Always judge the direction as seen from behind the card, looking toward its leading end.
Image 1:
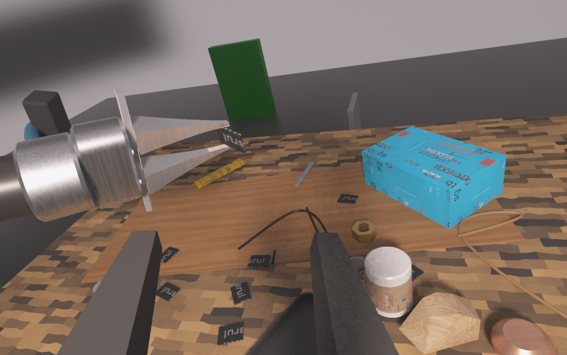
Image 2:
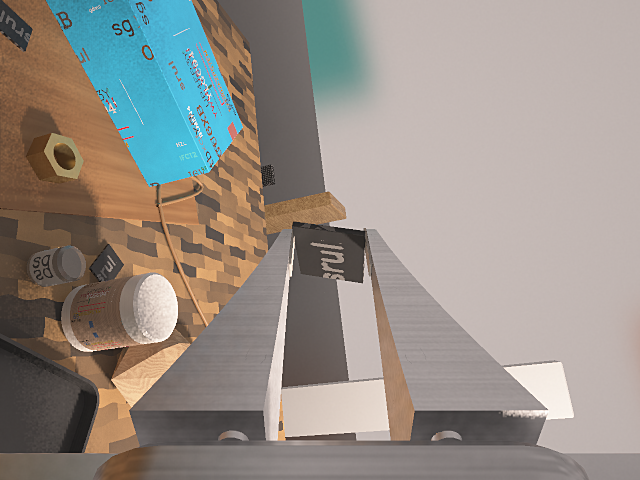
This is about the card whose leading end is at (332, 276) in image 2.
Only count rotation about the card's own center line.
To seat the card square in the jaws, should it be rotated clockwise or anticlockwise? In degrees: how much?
Anticlockwise, 12°

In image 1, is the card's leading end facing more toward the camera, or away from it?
Toward

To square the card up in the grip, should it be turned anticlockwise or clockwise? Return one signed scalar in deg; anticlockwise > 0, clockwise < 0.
+12
